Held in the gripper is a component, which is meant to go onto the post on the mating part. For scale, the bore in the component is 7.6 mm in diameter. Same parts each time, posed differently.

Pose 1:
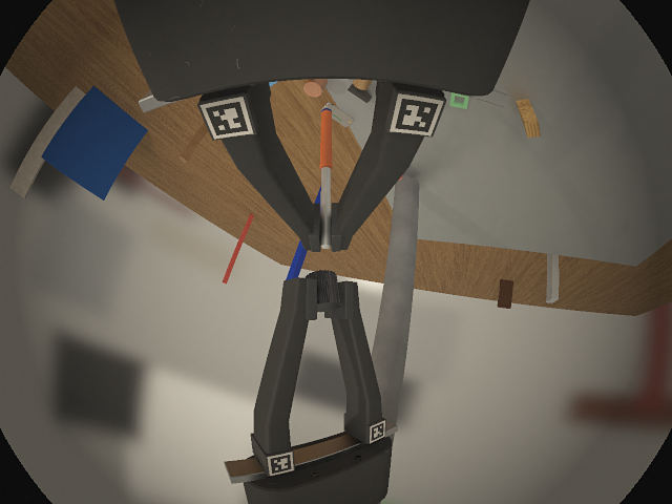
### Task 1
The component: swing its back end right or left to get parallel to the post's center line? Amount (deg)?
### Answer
left, 6°
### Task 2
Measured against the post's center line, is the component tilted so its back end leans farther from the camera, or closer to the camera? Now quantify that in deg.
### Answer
closer, 15°

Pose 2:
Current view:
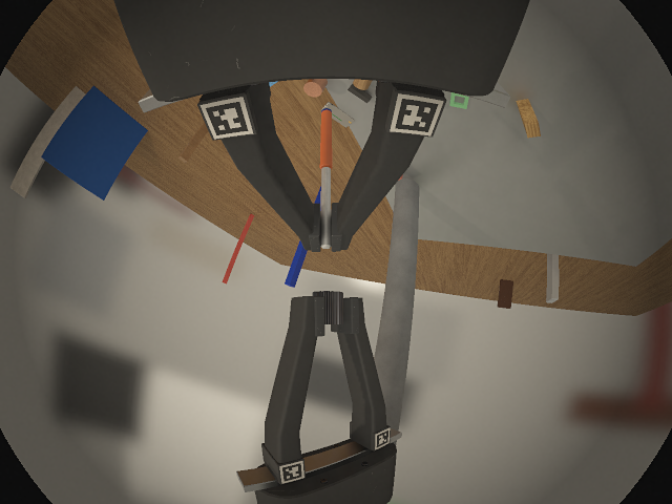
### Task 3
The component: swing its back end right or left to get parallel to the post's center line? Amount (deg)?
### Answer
right, 1°
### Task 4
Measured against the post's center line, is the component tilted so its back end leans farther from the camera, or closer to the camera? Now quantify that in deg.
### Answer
closer, 1°

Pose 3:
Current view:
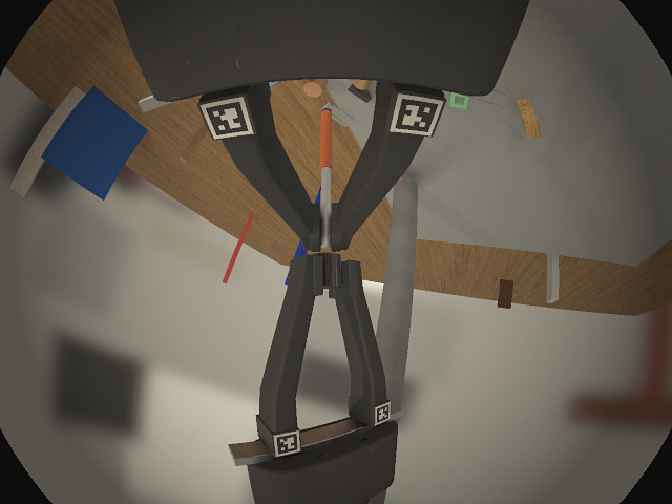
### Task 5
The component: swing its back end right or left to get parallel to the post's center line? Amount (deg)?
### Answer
0°
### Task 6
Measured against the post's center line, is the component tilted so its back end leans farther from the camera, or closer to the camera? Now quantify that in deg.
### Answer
0°

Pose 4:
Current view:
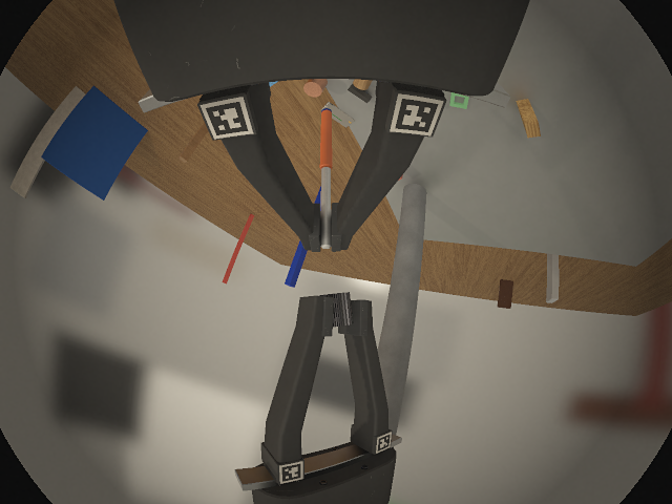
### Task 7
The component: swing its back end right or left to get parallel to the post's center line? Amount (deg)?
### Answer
left, 6°
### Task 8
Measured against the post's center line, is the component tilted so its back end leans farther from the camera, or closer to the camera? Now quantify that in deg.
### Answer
farther, 3°

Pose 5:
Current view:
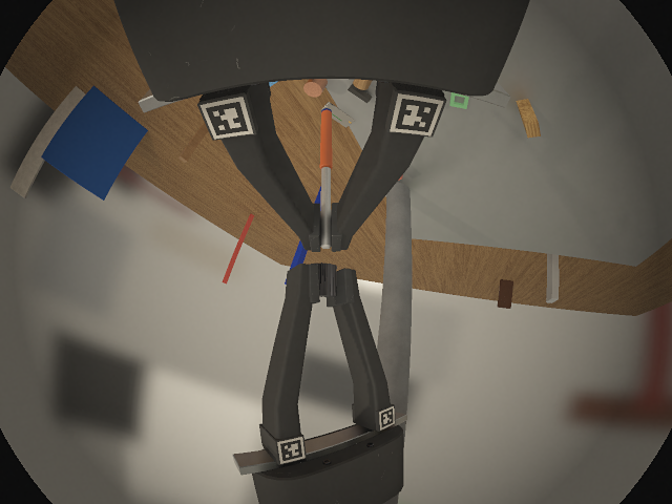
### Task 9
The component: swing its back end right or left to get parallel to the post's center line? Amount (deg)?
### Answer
right, 1°
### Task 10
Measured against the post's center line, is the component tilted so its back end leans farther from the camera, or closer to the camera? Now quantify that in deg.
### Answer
0°

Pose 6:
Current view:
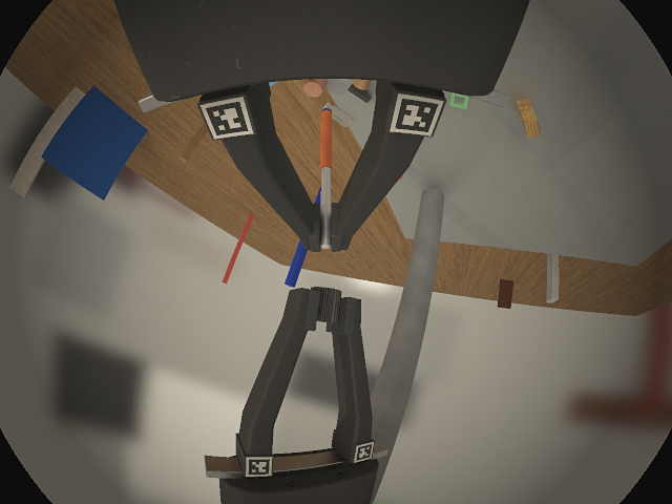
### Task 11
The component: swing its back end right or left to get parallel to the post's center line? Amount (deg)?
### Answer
right, 7°
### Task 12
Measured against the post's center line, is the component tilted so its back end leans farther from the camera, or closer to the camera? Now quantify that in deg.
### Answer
closer, 4°

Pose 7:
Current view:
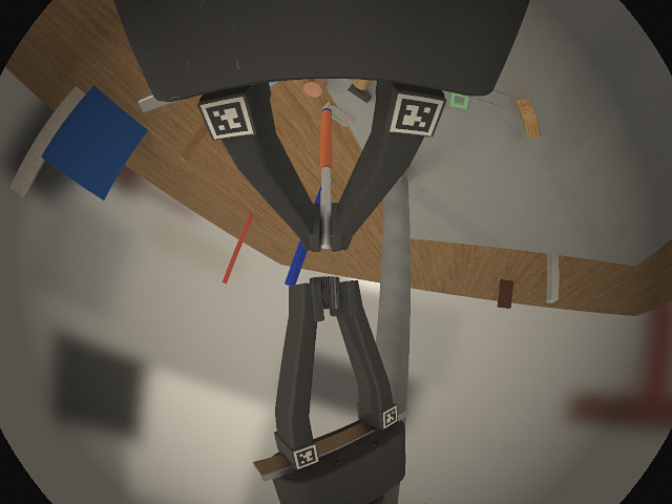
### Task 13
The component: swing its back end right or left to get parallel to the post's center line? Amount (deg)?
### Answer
left, 2°
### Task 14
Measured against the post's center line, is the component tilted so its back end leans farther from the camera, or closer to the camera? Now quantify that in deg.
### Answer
farther, 1°

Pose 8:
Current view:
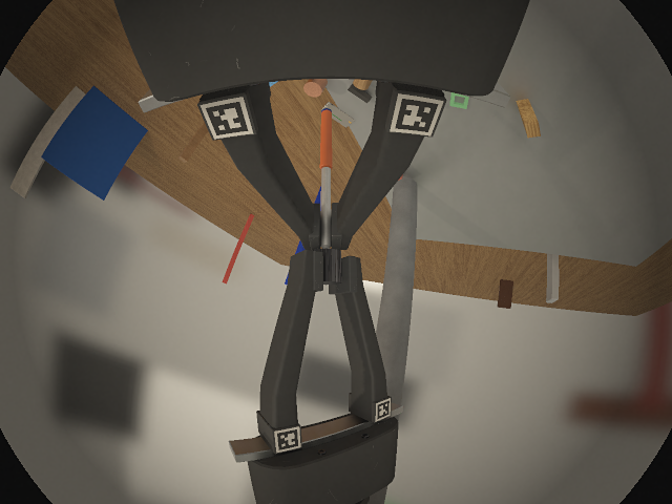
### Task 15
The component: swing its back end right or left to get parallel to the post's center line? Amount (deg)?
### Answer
0°
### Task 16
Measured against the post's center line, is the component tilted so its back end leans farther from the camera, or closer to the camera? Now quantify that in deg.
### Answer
0°
